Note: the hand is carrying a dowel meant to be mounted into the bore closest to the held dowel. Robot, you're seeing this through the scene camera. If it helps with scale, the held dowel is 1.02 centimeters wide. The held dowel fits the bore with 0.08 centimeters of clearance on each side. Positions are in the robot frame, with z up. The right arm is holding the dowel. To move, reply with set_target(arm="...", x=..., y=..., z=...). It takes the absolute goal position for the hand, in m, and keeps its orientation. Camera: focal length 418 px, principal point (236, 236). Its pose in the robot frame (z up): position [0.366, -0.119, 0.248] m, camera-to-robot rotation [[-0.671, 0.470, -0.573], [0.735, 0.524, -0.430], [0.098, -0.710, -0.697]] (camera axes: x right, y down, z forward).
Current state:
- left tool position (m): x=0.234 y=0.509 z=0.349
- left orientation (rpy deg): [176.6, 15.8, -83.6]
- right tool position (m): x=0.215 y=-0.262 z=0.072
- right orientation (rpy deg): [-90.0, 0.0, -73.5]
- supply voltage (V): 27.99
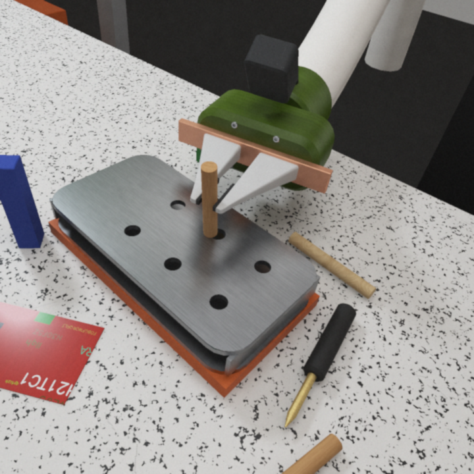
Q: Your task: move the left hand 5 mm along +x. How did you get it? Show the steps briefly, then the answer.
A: Now at x=0.234 y=0.509 z=0.349
Move by x=0.005 y=0.000 z=0.000
x: 0.234 + 0.005 = 0.239
y: 0.509 + 0.000 = 0.509
z: 0.349 + 0.000 = 0.349
So: set_target(arm="left", x=0.239, y=0.509, z=0.349)
